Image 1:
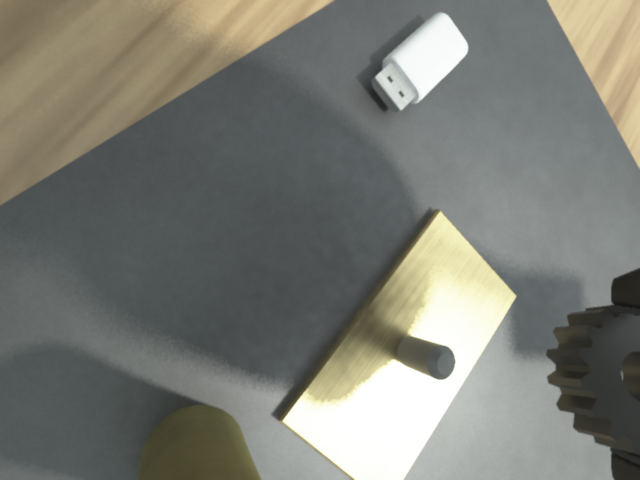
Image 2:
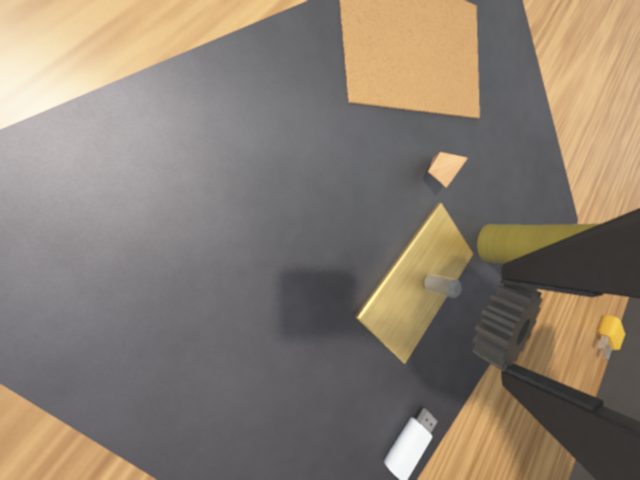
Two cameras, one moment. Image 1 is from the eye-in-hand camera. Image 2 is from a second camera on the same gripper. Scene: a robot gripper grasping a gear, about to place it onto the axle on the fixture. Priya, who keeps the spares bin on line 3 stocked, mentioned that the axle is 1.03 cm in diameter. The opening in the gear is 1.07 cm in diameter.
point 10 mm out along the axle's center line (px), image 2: [476, 294]
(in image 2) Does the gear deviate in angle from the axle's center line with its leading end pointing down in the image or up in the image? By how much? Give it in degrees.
up, 9°
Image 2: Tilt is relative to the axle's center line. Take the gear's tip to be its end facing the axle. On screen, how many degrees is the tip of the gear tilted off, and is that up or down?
9°, up
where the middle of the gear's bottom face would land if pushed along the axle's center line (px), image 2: [429, 297]
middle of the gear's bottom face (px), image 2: [493, 318]
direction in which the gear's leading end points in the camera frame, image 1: [-0.20, 0.26, 0.94]
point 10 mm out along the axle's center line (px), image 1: [471, 373]
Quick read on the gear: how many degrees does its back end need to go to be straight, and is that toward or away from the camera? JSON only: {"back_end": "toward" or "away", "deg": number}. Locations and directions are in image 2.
{"back_end": "toward", "deg": 12}
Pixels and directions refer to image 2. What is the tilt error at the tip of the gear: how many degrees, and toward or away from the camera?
12° toward the camera
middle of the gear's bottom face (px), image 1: [604, 374]
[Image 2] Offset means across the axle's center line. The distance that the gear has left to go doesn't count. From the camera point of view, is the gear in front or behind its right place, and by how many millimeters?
In front, 20.6 mm
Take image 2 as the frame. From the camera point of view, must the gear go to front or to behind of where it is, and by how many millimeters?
To behind, 20.6 mm
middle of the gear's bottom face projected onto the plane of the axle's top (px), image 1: [503, 349]
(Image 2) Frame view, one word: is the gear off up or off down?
down
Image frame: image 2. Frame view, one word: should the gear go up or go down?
up
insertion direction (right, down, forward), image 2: [-0.44, -0.06, 0.89]
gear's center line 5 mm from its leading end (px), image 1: [623, 375]
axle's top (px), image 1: [446, 364]
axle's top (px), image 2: [457, 289]
